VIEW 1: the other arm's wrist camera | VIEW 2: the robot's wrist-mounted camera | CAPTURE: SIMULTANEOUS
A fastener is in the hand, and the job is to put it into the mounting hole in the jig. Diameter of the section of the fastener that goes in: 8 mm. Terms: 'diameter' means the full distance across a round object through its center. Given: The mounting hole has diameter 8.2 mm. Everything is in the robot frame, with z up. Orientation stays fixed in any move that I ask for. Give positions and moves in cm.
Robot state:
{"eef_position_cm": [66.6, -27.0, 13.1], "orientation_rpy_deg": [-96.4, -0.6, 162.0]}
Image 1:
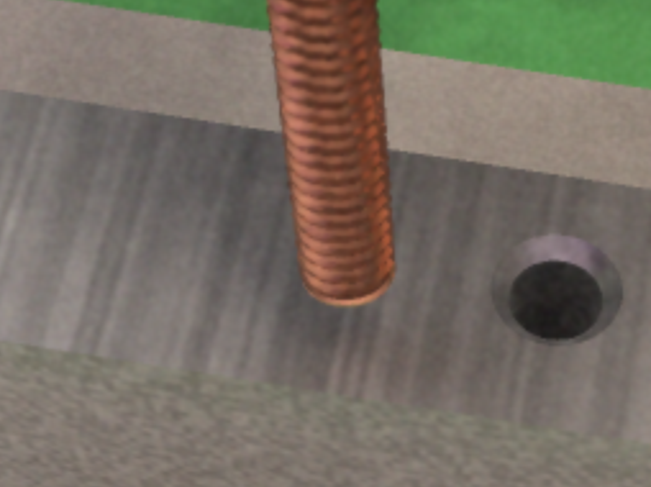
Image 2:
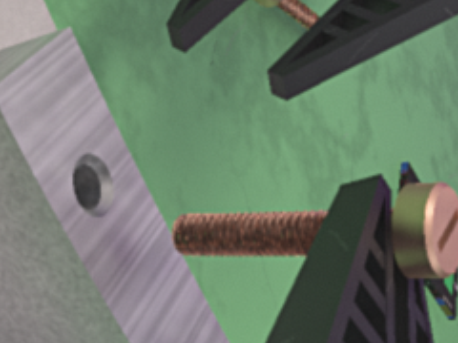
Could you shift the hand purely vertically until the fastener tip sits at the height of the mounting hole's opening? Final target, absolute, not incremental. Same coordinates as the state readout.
[66.6, -27.0, 12.3]

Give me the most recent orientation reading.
[-96.4, -0.6, 162.0]
